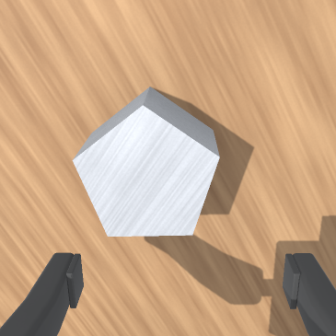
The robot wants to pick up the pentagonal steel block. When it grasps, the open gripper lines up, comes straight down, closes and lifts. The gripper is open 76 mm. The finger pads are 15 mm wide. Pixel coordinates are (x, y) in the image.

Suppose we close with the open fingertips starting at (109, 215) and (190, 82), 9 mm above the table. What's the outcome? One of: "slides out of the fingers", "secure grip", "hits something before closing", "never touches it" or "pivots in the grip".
secure grip
